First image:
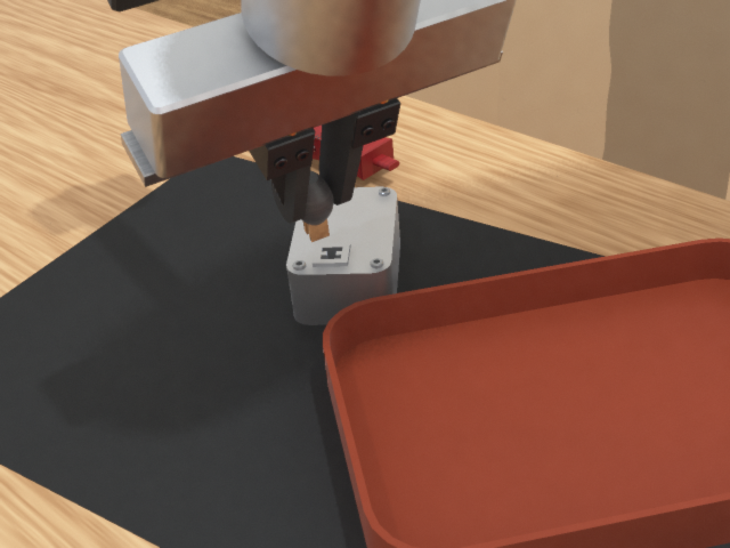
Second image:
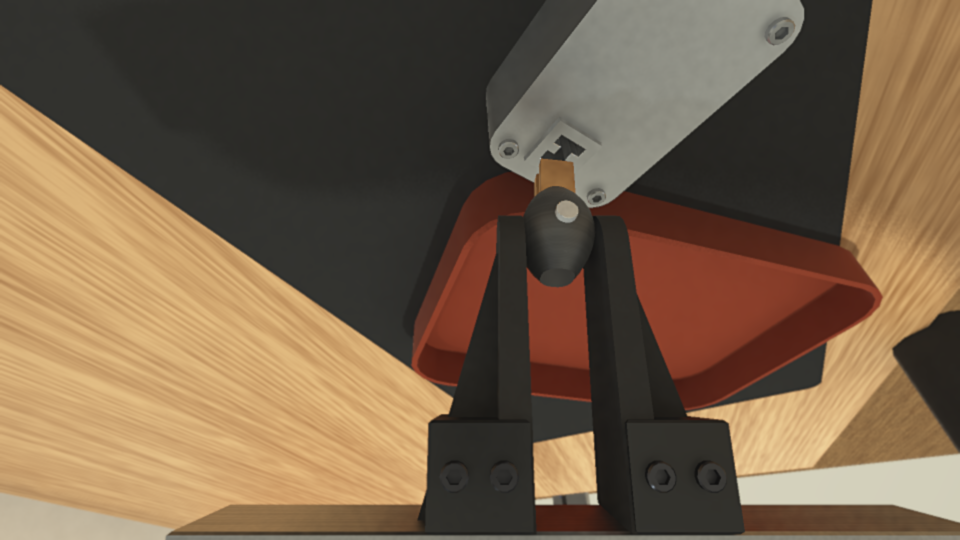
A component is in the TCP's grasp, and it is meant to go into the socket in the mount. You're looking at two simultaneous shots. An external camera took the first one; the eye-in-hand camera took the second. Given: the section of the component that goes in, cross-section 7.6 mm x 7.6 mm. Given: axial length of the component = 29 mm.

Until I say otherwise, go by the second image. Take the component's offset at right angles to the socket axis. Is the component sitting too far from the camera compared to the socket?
No

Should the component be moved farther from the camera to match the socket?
Yes

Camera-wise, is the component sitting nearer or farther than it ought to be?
nearer

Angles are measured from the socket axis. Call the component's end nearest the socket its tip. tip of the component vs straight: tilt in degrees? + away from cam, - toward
-7°

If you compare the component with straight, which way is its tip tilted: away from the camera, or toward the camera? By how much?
Toward the camera, 7 degrees

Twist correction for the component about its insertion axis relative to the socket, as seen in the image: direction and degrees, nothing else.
clockwise 28°

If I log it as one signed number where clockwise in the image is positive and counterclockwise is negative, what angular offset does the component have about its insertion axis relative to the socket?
-28°

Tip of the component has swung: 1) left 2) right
2

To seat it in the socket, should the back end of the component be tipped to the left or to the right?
right

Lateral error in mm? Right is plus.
-3.2 mm

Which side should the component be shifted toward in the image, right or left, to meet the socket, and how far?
Right, 3.2 mm

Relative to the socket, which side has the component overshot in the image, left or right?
Left

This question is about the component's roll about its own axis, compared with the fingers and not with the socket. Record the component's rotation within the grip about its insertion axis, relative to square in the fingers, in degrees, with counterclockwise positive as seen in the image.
-5°

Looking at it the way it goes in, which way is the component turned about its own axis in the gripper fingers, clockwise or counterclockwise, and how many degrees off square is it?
5° clockwise

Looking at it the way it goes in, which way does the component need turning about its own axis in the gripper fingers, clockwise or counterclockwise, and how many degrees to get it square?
5° counterclockwise
